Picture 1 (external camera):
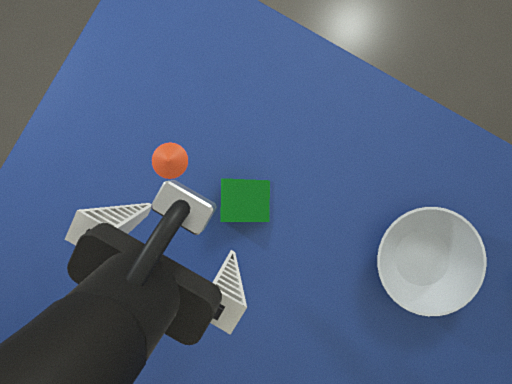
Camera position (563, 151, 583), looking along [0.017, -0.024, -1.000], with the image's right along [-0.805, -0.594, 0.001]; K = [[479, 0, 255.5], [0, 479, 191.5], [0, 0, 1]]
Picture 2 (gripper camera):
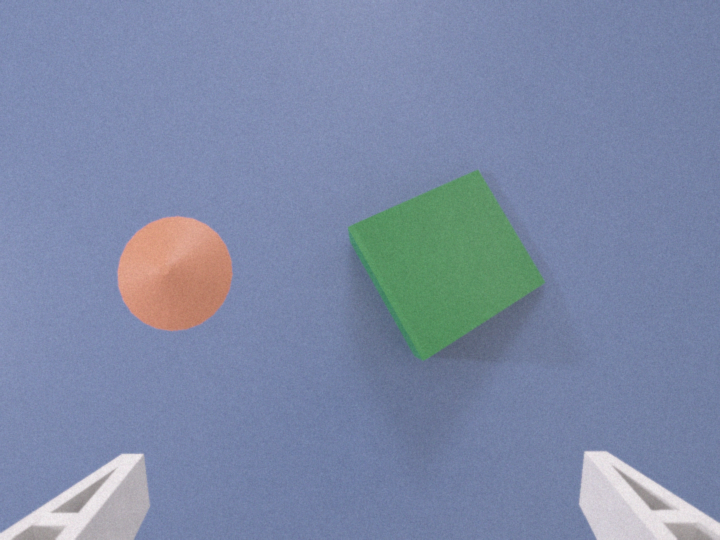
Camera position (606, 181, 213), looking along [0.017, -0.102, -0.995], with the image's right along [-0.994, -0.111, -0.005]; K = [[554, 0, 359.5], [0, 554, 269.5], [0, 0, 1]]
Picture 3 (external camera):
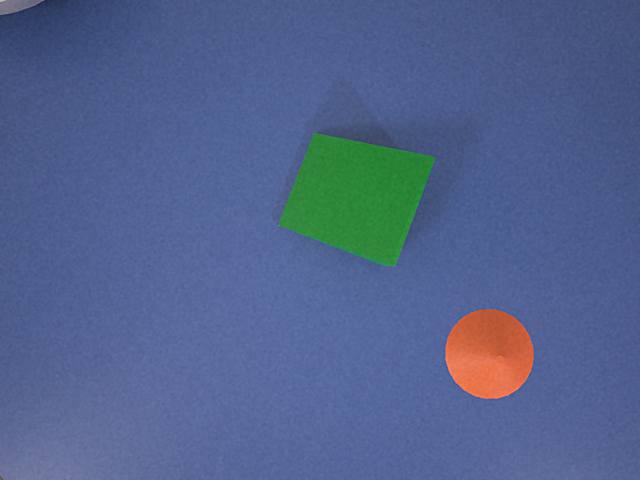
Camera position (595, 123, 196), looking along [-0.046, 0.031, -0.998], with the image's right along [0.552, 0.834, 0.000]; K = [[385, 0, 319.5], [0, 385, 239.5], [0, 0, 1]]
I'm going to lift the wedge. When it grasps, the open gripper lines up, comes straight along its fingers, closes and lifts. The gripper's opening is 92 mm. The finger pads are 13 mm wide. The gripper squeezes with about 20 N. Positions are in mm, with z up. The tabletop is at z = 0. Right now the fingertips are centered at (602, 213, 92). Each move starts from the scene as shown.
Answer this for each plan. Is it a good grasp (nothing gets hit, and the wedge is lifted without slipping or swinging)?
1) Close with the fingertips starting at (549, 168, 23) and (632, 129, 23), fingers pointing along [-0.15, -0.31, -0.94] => No
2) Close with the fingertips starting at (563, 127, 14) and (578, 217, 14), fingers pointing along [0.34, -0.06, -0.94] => No
